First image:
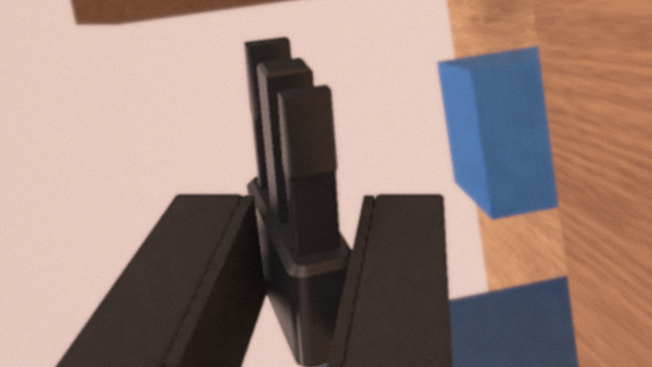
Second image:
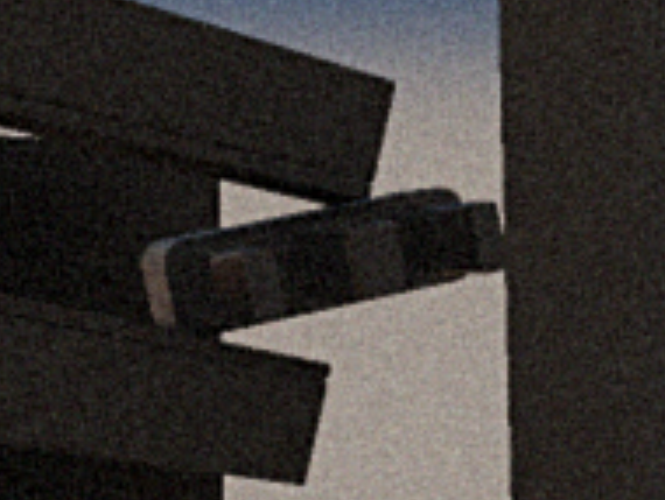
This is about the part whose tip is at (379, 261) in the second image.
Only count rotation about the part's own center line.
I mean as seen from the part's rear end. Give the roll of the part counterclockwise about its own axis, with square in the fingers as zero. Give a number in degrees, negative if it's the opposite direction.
-25
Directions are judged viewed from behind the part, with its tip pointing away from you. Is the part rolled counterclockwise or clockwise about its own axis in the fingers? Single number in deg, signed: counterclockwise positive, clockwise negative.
-25
